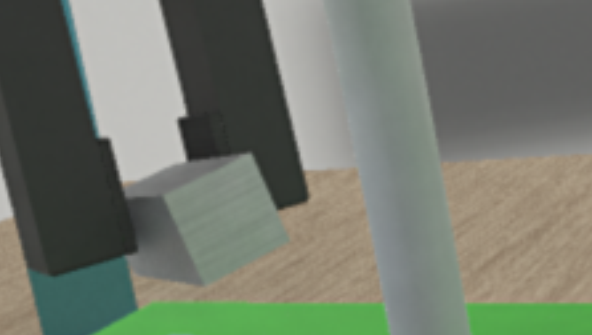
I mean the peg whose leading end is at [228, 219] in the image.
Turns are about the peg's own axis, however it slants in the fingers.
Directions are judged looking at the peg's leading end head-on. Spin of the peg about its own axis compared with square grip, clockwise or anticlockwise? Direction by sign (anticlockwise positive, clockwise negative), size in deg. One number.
11

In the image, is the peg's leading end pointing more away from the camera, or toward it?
Toward

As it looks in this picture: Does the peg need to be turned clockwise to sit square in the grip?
Yes

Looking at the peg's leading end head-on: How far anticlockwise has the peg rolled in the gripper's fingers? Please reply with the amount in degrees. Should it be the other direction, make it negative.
11
